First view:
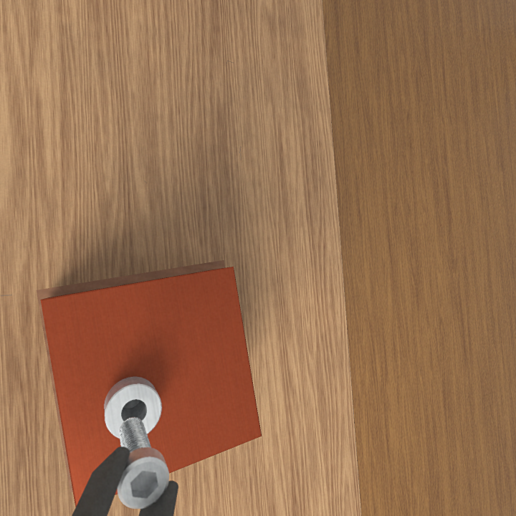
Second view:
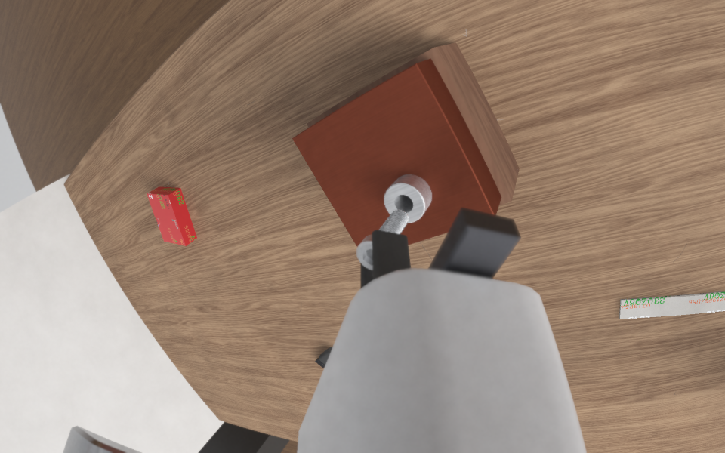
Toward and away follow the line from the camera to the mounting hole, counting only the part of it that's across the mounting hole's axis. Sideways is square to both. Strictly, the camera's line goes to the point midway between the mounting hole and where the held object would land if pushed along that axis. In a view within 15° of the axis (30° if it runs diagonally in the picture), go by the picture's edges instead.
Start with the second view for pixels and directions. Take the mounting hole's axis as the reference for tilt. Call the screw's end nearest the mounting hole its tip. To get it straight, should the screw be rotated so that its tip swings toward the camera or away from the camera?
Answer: Toward the camera
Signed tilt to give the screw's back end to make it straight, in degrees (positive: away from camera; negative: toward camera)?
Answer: +2°
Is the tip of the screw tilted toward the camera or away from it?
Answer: away
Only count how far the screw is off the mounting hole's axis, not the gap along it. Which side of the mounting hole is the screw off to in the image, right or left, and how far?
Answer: Right, 2.4 mm
